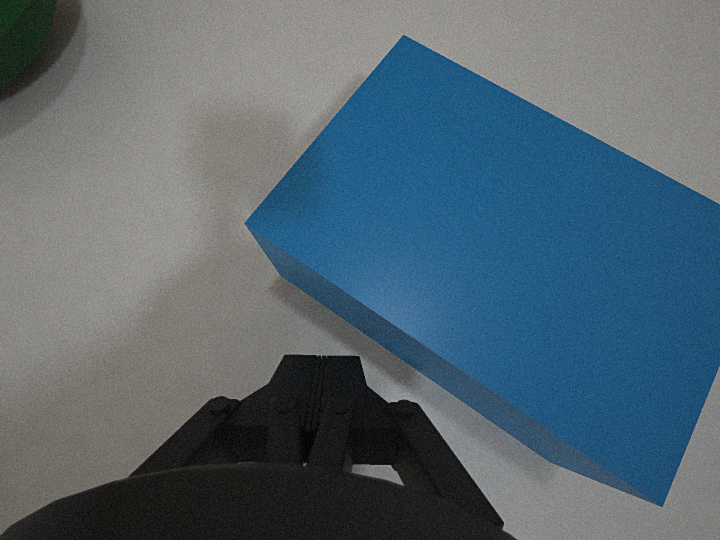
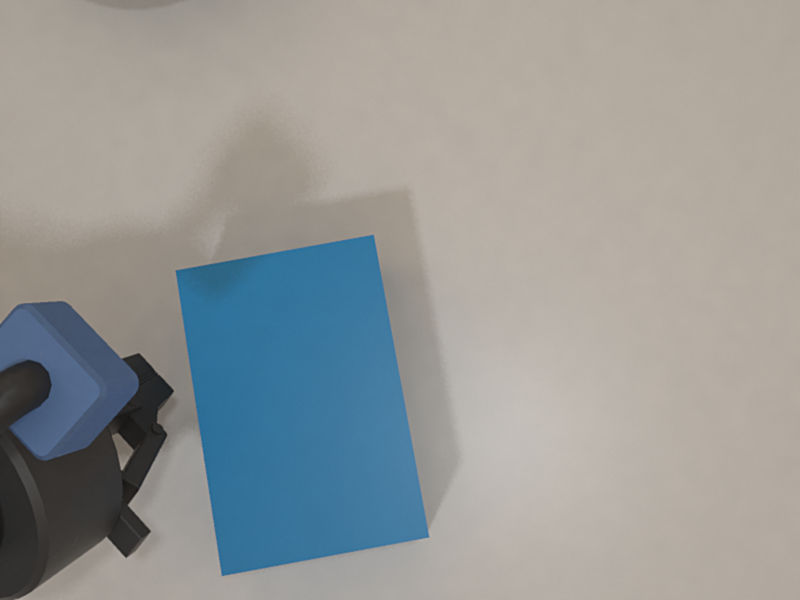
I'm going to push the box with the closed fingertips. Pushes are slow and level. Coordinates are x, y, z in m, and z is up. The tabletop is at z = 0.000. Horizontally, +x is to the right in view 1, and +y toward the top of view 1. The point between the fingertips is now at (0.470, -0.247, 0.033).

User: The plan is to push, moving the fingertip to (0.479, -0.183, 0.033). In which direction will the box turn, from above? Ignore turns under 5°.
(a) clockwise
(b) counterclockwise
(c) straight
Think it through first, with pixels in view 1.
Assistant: The push goes from (322, 371) to (354, 176).
In view 1, it goes mostly up.
The center of mass is at (480, 258). Projected to the push's height, it's at (486, 251).
The push's line passes left of the center of mass.
Pushing up, left of the center of mass, turns it clockwise.
Answer: a

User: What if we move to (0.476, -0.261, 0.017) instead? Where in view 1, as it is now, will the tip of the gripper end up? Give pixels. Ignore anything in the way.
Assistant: (343, 417)

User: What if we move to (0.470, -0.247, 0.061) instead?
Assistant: (311, 367)

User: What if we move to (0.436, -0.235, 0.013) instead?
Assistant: (229, 337)

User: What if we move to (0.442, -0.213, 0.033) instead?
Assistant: (236, 261)
